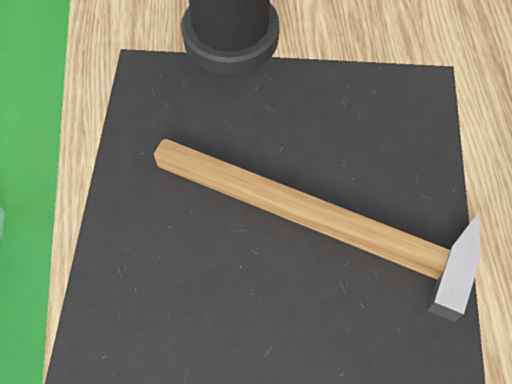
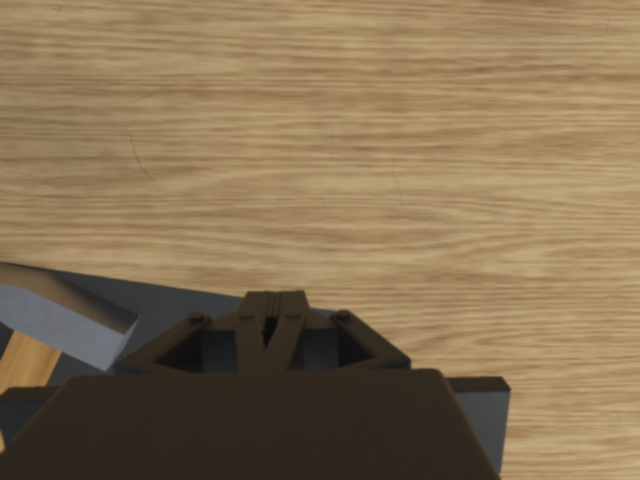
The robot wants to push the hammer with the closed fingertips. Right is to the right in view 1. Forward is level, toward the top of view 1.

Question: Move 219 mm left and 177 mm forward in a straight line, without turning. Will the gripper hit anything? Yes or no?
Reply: No
